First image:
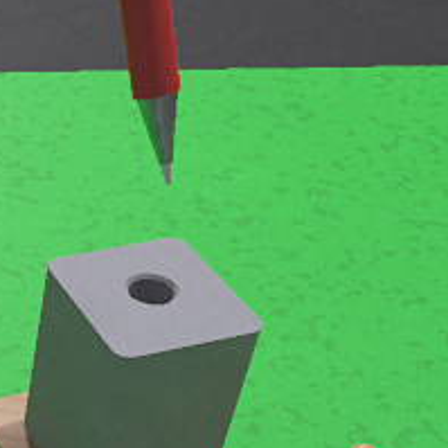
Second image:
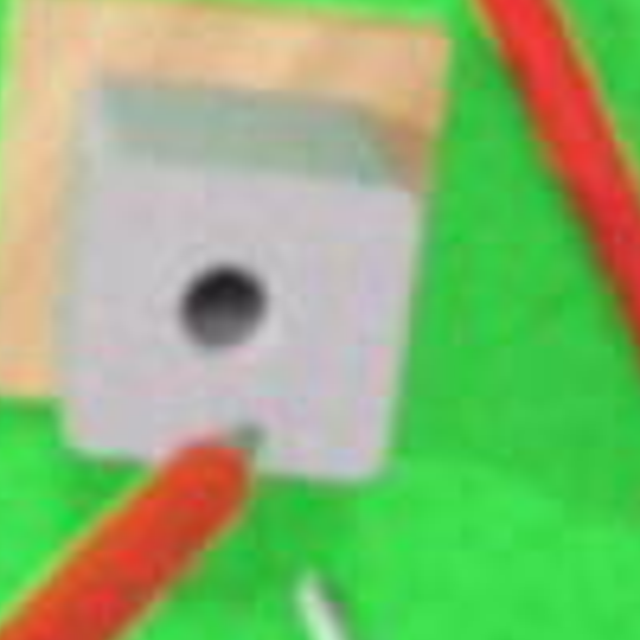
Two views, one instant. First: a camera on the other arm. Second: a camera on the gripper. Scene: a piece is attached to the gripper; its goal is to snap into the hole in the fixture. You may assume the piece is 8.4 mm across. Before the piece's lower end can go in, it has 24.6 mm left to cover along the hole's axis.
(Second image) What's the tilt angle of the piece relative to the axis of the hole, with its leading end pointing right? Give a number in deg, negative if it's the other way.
25

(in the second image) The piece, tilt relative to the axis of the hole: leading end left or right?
right

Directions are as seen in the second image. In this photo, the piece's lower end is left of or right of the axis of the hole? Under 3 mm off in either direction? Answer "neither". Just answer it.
neither

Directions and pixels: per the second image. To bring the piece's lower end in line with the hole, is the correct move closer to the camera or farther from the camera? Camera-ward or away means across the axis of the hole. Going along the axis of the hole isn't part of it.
closer

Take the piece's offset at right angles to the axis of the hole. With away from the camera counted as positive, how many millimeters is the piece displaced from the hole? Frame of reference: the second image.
3.6 mm
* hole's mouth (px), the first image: (151, 288)
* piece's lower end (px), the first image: (168, 185)
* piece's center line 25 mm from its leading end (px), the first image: (149, 41)
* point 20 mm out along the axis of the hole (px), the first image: (172, 199)
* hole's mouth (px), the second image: (227, 313)
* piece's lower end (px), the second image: (267, 418)
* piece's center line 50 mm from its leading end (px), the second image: (58, 632)
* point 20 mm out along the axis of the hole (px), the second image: (244, 371)
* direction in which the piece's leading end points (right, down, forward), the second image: [0.41, -0.33, 0.85]
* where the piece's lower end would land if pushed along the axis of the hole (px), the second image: (243, 343)
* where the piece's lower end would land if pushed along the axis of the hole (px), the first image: (143, 297)

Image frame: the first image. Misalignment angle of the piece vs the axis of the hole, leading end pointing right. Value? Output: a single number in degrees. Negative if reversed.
20

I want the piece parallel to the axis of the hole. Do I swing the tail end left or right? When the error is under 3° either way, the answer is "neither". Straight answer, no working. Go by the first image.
right
